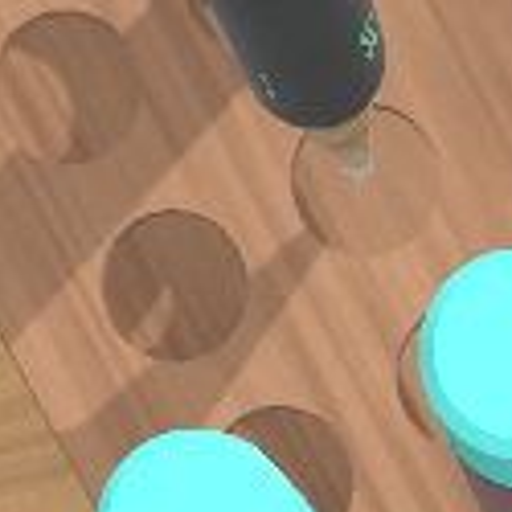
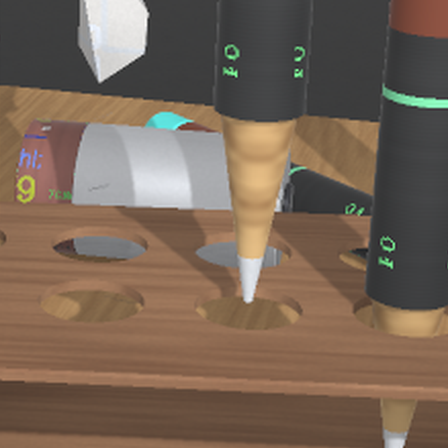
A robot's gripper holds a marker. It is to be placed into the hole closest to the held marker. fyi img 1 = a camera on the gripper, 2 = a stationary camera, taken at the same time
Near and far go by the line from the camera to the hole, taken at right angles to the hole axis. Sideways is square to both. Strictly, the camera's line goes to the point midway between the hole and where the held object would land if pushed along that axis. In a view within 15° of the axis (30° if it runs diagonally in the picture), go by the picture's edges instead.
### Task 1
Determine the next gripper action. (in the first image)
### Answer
It's lined up and straight, so guide it straight in.
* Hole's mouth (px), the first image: [364, 179]
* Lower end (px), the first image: [363, 176]
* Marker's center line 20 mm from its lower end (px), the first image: [329, 93]
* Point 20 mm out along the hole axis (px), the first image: [331, 96]
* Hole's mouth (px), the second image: [248, 307]
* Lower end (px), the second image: [247, 300]
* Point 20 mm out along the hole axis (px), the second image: [256, 172]
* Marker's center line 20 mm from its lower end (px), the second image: [255, 164]
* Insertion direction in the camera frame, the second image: [-0.01, 0.94, 0.34]
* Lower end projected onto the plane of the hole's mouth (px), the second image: [247, 307]
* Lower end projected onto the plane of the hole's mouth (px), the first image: [364, 180]
